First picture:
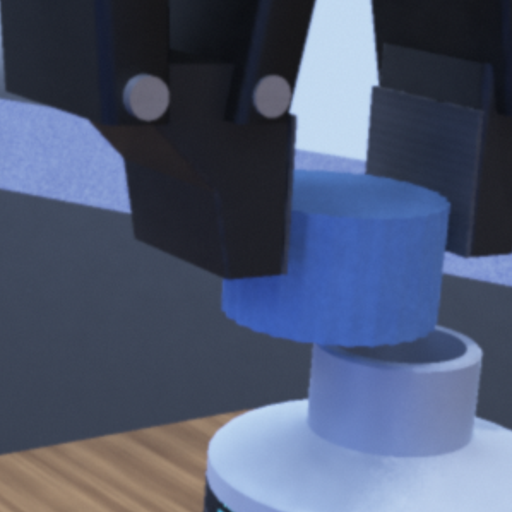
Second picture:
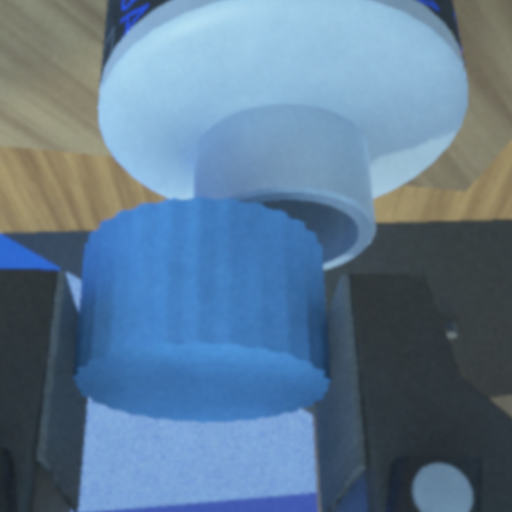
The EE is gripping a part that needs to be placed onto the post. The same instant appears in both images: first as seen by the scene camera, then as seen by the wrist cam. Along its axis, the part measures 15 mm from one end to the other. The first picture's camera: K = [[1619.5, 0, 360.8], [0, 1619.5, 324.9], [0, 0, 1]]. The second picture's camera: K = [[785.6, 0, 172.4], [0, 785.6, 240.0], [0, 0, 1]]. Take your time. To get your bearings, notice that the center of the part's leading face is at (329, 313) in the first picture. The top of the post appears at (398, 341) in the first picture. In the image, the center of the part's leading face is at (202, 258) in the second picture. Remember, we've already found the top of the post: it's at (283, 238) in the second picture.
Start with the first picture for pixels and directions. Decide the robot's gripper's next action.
Shift the part 0.91 cm right and 0.39 cm to the far side. Then push it straight on.
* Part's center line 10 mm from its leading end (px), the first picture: (336, 235)
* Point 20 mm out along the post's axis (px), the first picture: (414, 188)
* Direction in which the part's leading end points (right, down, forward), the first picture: [-0.09, 0.95, 0.28]
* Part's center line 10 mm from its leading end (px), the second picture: (201, 339)
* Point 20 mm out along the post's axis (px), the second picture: (290, 401)
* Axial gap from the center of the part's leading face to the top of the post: 0.40 cm
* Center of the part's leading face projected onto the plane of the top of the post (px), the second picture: (202, 227)
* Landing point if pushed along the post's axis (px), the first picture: (326, 343)
